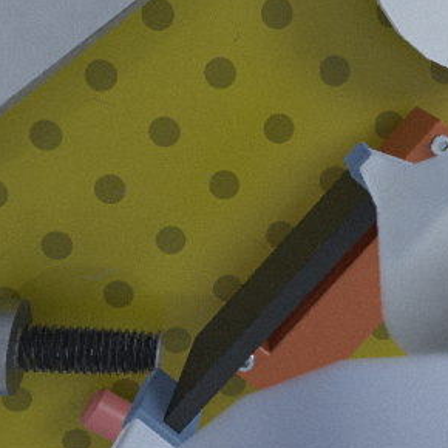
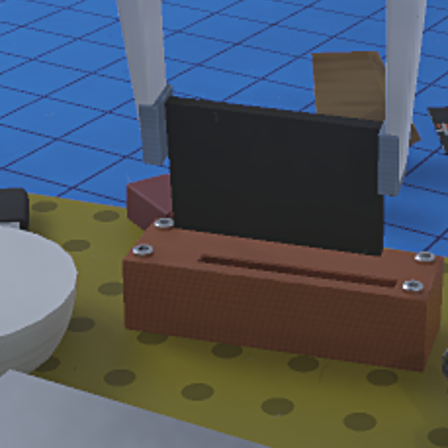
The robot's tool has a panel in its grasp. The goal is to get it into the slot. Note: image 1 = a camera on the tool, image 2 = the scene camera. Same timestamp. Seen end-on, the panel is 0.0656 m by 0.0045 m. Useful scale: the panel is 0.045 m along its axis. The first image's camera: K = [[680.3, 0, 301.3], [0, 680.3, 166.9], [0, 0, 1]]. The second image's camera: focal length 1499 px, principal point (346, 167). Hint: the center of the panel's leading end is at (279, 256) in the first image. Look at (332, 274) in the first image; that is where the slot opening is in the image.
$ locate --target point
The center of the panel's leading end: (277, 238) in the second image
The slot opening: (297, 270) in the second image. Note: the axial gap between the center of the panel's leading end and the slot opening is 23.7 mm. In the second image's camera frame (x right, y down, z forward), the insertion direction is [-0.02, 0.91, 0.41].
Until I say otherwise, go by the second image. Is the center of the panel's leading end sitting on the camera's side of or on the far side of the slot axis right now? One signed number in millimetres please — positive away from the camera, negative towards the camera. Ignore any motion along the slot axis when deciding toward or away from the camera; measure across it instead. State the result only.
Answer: -24
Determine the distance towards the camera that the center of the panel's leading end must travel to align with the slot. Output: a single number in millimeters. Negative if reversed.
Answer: -24
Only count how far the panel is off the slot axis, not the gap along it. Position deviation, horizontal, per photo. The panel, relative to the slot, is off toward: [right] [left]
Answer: Left
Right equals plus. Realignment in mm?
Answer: 6 mm
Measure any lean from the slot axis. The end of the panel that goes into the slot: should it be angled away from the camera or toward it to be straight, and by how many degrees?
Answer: Toward the camera, 8.3°
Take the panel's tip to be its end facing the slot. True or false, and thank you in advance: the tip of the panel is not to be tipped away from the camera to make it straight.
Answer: True
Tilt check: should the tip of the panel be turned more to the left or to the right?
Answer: left
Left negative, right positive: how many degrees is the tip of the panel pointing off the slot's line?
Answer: 1.7°
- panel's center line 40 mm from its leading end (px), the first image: (273, 309)
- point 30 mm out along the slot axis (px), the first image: (350, 318)
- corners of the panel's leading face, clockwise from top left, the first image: (354, 160), (366, 172), (207, 347), (195, 337)
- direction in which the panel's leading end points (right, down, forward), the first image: [0.00, -0.15, 0.99]
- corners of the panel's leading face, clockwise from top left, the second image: (178, 220), (383, 248), (380, 257), (173, 228)
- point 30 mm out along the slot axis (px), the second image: (298, 187)
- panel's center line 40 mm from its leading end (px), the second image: (274, 126)
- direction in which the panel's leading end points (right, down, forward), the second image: [0.00, 0.85, 0.53]
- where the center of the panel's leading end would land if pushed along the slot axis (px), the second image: (277, 306)
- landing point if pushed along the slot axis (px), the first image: (272, 227)
